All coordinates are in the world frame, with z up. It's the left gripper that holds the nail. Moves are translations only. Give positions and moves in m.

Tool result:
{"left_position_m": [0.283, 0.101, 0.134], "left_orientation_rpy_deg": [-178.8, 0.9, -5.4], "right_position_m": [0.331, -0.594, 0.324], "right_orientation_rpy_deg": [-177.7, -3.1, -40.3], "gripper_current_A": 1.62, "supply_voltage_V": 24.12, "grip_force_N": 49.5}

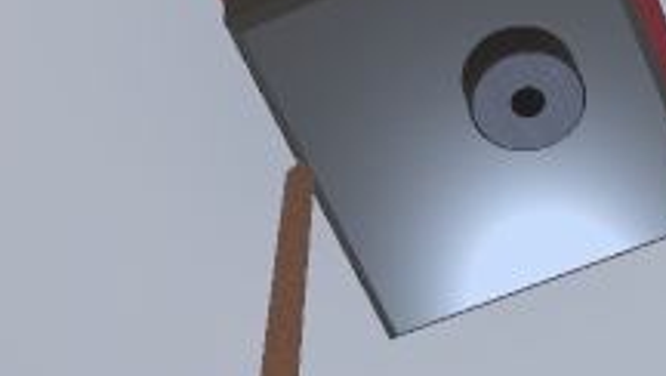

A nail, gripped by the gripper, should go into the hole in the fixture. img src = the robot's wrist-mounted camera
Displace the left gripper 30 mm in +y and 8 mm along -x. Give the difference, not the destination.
[-0.008, 0.030, 0.000]
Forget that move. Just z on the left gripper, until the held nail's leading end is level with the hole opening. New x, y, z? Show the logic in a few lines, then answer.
Now at [0.283, 0.101, 0.134]
Move by [0.000, 0.000, -0.012]
x: 0.283 + 0.000 = 0.283
y: 0.101 + 0.000 = 0.101
z: 0.134 - 0.012 = 0.122
Final answer: [0.283, 0.101, 0.122]
